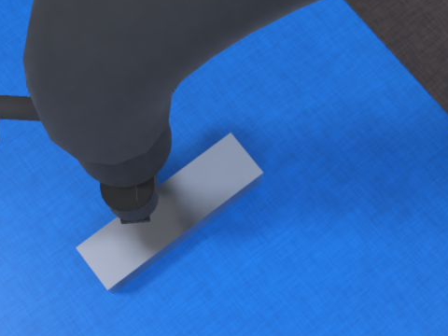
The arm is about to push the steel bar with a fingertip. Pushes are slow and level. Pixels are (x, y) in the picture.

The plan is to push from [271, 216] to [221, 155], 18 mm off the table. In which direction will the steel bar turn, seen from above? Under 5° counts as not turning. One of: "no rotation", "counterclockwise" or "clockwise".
counterclockwise

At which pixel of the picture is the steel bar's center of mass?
[171, 213]
